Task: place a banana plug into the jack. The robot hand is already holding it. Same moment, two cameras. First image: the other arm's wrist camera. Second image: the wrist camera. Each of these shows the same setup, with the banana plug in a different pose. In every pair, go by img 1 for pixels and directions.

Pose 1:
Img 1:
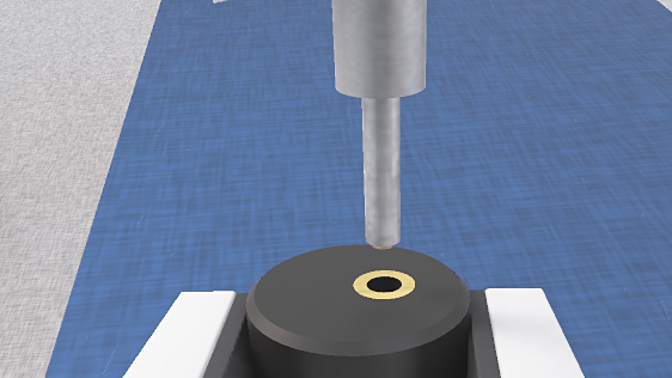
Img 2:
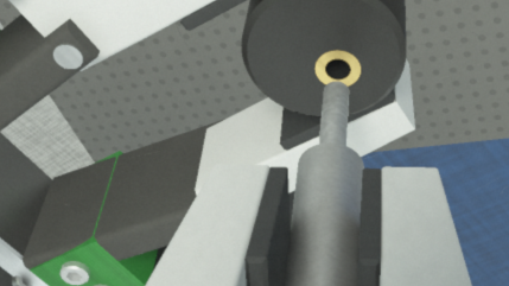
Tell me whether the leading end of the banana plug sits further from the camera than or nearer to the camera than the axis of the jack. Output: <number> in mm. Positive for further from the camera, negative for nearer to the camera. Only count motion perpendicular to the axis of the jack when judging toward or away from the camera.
0.0

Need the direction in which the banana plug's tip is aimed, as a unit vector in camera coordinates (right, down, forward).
[0.02, 0.85, 0.52]

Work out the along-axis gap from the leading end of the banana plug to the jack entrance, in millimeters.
5.2

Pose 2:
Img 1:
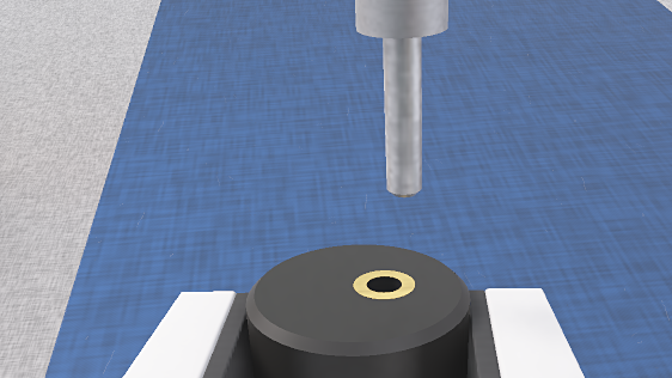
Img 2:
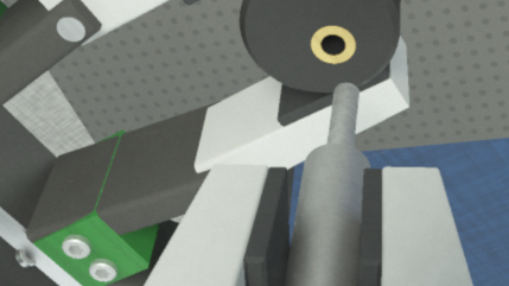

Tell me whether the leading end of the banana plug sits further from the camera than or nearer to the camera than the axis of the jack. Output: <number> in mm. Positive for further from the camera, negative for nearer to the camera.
1.9

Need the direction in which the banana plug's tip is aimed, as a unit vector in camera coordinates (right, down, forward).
[0.03, 0.84, 0.54]

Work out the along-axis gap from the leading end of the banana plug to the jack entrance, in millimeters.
10.7

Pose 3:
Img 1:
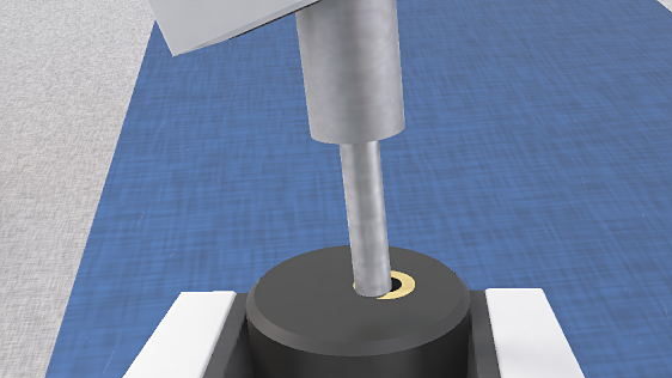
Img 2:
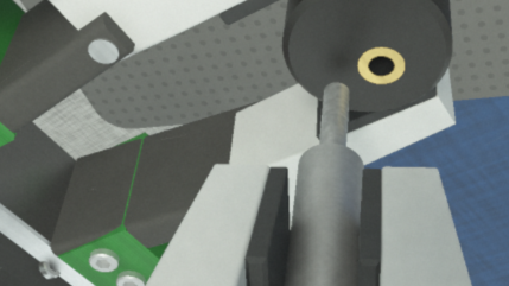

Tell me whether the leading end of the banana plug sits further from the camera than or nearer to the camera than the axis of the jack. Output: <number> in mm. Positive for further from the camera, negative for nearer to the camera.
-7.3

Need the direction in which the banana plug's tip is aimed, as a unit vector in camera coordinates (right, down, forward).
[0.09, 0.87, 0.49]

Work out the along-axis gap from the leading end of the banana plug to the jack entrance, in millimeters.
2.8
